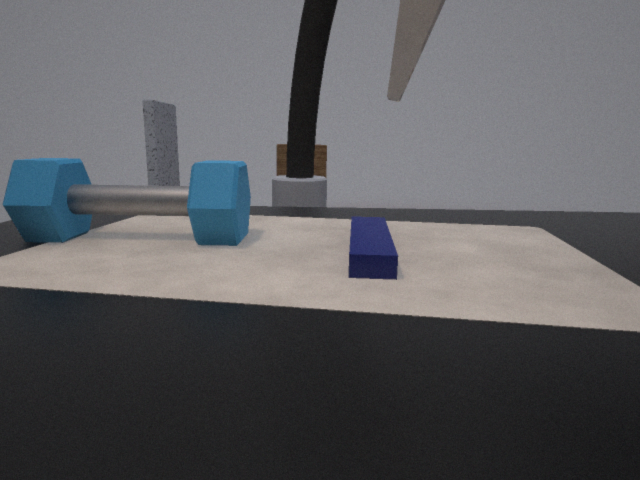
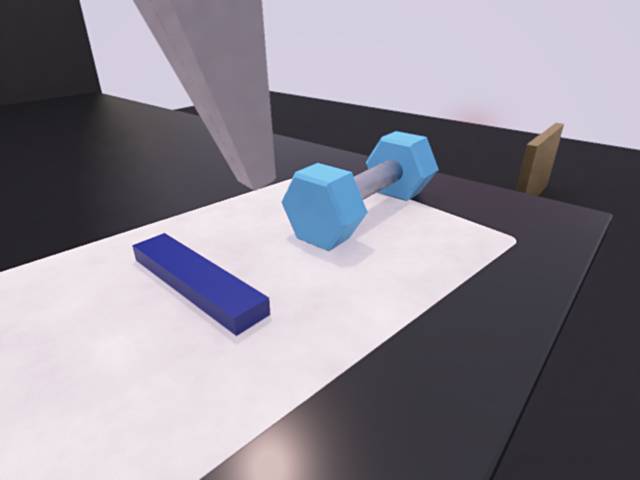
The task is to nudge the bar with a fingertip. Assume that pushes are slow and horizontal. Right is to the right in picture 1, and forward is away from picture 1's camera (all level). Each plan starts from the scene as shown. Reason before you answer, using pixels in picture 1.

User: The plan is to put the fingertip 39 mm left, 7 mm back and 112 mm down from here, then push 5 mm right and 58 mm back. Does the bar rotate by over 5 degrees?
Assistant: Center of mass: [369, 242]
Path: [347, 221] to [357, 233]
Looking along the push, its line passes 2 mm right of the center of mass.
That leaves almost no lever to turn it.
Answer: No.

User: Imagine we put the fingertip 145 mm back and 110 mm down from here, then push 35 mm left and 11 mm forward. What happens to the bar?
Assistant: Center of mass: [369, 242]
Path: [419, 256] to [364, 251]
Looking along the push, its line passes 28 mm left of the center of mass.
Pushing on the left turns it clockwise.
Answer: It slides, and turns clockwise by about 20° (seen from above).

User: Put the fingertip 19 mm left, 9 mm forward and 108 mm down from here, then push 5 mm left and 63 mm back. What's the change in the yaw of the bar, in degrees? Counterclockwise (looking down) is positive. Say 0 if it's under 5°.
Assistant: Center of mass: [369, 242]
Path: [367, 214] to [368, 226]
The line of the push goes through the center of mass.
That leaves almost no lever to turn it.
Answer: 0

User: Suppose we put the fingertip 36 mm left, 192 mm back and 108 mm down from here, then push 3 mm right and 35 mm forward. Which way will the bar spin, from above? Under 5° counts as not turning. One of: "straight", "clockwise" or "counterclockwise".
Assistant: Center of mass: [369, 242]
Path: [373, 274] to [371, 257]
The line of the push goes through the center of mass.
That leaves almost no lever to turn it.
Answer: straight
